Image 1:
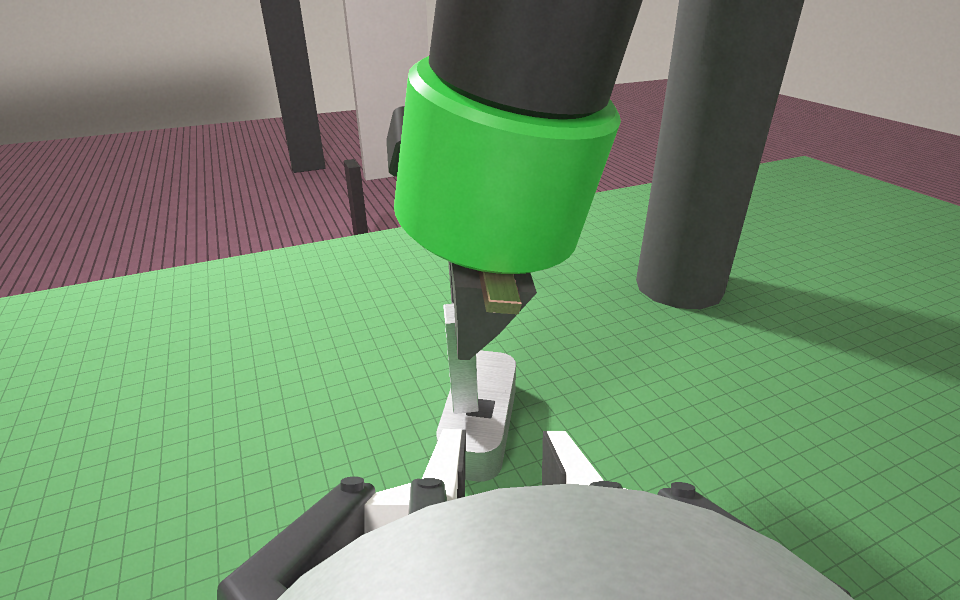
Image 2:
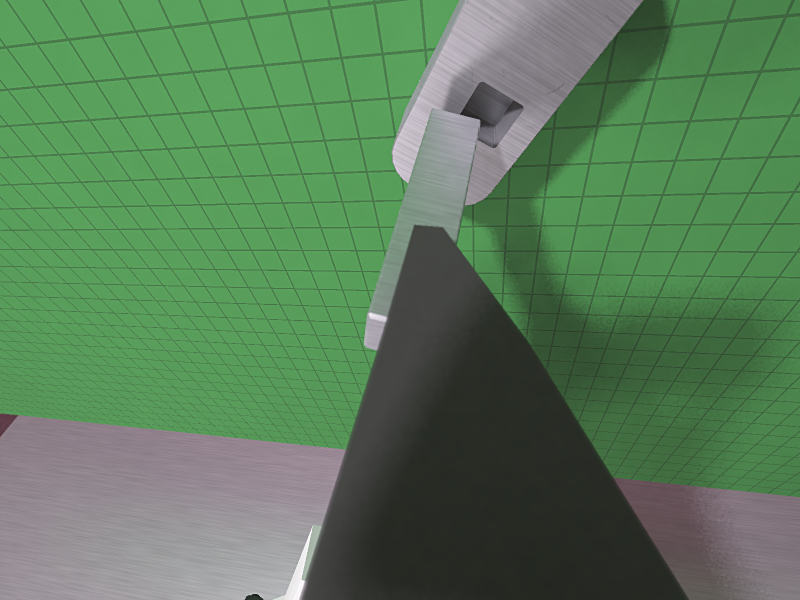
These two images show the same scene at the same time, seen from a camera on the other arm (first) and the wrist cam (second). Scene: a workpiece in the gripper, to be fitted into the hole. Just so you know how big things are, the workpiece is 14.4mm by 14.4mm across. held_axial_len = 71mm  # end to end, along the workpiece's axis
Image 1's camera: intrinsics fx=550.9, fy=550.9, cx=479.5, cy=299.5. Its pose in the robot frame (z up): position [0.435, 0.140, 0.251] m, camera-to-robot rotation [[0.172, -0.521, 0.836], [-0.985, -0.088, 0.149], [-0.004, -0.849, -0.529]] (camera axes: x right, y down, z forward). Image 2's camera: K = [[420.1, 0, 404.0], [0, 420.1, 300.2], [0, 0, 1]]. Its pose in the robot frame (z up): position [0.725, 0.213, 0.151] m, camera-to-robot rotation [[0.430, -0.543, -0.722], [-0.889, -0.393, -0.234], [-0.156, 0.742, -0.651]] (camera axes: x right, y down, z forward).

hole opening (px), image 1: [480, 407]
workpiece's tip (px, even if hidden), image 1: [464, 403]
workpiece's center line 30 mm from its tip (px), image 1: [462, 368]
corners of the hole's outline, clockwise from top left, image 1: [470, 397], [495, 400], [491, 418], [465, 415]
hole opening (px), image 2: [488, 116]
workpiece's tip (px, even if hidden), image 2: [451, 134]
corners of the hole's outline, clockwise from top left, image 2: [480, 80], [525, 107], [494, 149], [452, 125]
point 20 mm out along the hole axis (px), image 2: [486, 150]
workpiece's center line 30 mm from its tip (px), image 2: [433, 204]
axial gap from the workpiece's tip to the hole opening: 8.0 mm
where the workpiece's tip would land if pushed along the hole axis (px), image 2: [453, 121]
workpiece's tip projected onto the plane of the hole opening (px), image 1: [465, 414]
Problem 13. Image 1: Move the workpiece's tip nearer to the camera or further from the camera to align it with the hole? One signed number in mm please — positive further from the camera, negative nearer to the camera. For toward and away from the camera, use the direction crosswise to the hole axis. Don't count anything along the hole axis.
4.8
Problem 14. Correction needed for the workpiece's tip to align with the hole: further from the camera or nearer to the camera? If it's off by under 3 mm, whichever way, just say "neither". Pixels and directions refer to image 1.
further
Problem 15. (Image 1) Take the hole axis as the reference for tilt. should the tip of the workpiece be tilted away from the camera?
no
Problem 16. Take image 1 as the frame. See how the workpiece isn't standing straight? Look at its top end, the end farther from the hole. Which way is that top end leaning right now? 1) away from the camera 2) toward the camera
2
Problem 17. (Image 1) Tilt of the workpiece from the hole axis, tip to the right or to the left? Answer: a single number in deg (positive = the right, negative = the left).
1
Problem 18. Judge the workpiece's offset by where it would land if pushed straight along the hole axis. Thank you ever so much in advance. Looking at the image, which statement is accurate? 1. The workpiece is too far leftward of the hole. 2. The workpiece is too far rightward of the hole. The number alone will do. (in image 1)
1
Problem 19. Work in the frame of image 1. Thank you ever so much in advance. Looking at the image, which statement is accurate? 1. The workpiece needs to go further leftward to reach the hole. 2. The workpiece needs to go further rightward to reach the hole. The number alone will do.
2
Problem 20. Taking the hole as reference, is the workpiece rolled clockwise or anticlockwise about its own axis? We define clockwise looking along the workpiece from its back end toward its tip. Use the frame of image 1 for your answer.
anticlockwise
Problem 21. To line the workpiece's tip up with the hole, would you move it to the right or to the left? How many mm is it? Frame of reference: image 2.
right, 10.2 mm
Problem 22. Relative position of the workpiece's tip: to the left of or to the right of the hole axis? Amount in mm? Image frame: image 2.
left, 10.2 mm
